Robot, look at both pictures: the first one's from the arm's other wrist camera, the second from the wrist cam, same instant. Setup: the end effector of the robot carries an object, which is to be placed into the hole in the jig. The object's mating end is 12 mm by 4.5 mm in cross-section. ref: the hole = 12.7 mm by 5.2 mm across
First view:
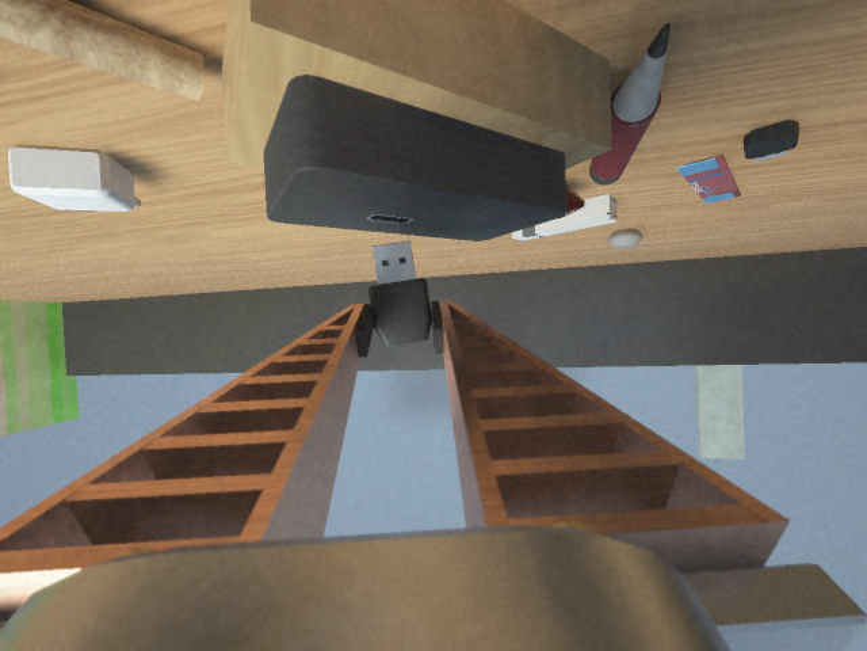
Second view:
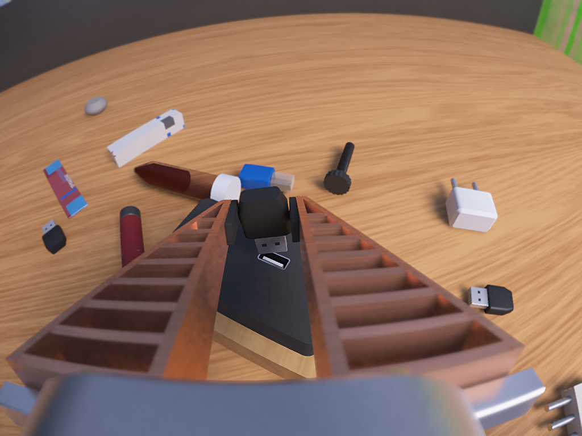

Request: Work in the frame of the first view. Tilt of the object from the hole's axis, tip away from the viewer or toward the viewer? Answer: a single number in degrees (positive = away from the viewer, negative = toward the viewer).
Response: -4
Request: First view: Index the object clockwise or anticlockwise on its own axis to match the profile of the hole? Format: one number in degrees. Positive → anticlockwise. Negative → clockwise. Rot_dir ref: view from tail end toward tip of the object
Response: -30
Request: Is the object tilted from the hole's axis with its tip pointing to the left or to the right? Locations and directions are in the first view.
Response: Left
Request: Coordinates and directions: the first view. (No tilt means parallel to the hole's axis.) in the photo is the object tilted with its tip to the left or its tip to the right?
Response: left
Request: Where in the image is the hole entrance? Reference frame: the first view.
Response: [390, 219]
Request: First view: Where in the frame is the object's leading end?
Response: [391, 244]
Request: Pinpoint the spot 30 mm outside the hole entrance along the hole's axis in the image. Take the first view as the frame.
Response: [394, 315]
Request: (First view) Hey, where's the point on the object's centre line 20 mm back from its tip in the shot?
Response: [401, 307]
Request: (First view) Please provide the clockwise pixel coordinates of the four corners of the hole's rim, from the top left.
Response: [367, 219], [374, 214], [412, 219], [404, 223]
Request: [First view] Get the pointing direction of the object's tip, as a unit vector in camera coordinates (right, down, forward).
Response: [-0.14, -0.99, -0.09]
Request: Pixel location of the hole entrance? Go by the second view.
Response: [273, 258]
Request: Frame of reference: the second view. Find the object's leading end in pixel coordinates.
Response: [272, 248]
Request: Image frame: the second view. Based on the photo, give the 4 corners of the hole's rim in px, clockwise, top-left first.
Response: [264, 249], [289, 260], [283, 269], [258, 257]
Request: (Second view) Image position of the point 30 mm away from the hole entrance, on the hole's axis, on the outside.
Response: [269, 214]
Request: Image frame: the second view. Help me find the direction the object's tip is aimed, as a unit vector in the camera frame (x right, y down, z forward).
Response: [0.11, 0.69, 0.72]
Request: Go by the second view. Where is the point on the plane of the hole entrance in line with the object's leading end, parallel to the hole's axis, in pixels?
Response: [273, 258]
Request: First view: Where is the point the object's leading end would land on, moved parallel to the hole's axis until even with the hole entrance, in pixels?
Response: [390, 219]
